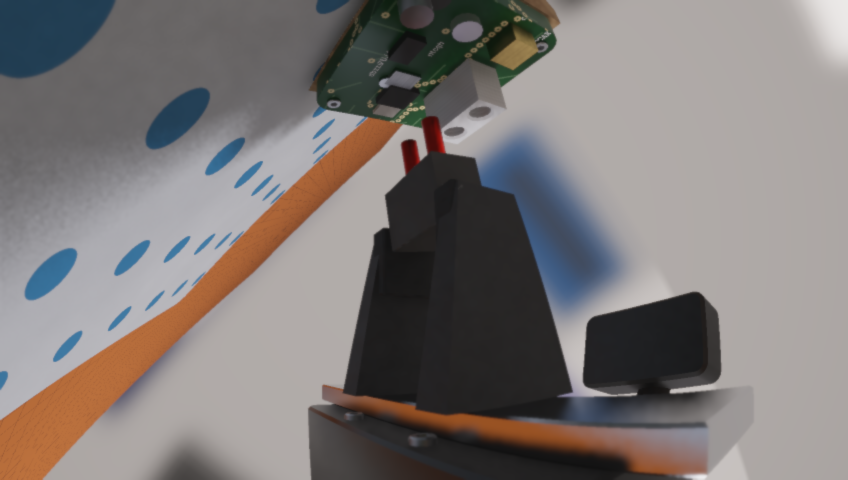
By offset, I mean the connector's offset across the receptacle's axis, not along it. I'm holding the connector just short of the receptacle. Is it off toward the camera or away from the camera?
It's off toward the camera.
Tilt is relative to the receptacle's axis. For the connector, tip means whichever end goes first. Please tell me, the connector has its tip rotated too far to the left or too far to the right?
Too far to the left.
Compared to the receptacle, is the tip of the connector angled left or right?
Left.
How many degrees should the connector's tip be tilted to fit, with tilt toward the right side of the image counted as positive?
2°
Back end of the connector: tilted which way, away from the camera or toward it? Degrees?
Toward the camera, 2°
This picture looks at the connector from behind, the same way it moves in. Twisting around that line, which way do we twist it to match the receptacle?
Clockwise.
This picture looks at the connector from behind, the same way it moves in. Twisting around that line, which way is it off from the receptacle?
Counterclockwise.
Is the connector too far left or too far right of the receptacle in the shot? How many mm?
Left, 13.8 mm
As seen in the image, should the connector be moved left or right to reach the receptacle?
Right
